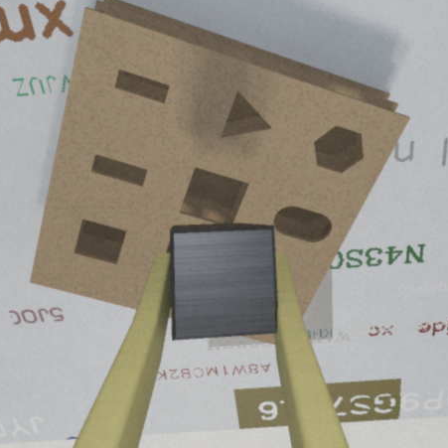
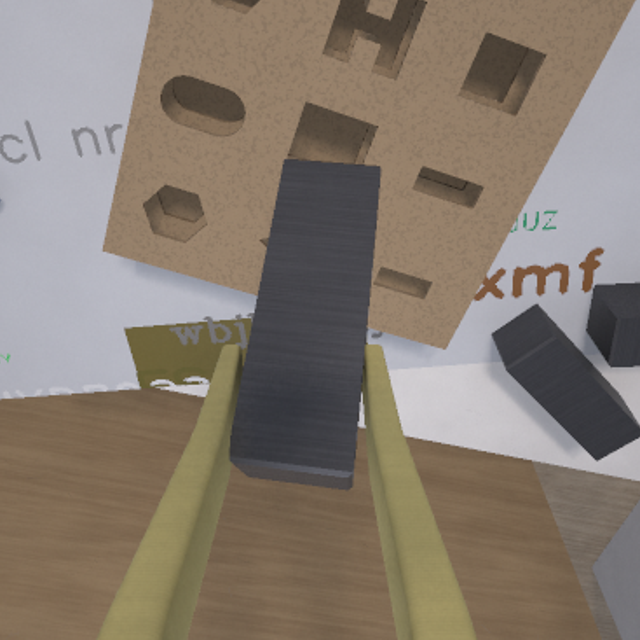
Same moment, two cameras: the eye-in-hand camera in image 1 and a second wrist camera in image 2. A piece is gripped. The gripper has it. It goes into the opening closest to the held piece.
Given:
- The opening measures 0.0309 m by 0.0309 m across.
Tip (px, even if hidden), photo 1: (206, 257)
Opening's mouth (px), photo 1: (213, 198)
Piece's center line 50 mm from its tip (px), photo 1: (214, 267)
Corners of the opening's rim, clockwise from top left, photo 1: (195, 167), (249, 183), (231, 227), (179, 212)
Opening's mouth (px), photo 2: (329, 148)
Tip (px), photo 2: (333, 187)
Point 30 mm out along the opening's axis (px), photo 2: (330, 175)
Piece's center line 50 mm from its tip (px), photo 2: (314, 328)
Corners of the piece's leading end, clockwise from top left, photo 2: (288, 158), (377, 165), (374, 212), (295, 205)
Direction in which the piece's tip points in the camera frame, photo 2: [0.12, -0.86, 0.50]
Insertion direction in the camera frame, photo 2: [0.00, -0.44, 0.90]
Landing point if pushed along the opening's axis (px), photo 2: (332, 142)
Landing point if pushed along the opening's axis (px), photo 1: (211, 202)
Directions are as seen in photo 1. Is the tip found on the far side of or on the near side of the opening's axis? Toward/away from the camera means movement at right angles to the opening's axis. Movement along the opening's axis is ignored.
Far side
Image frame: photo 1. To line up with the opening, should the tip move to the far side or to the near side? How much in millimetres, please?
Near side, 3.0 mm
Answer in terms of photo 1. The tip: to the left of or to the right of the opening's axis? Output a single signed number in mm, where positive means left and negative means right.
0.7
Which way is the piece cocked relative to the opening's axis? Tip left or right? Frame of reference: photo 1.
Left
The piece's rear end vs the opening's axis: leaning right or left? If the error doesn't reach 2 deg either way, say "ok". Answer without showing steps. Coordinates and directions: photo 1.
Right
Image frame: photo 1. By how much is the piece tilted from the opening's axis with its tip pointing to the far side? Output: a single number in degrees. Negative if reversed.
34.5
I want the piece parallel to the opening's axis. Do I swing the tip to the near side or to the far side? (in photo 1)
Near side
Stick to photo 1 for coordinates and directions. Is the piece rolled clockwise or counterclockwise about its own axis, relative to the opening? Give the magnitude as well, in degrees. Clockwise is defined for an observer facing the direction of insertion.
Counterclockwise, 19.1 deg
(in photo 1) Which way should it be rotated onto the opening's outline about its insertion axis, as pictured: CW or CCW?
CW
